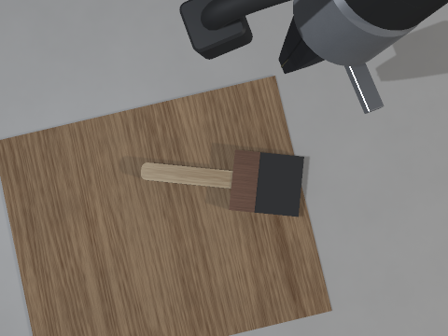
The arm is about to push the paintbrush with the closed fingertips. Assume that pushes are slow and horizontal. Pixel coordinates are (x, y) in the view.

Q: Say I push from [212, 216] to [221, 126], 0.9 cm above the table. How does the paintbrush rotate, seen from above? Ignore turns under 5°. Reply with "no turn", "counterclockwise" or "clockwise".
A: clockwise
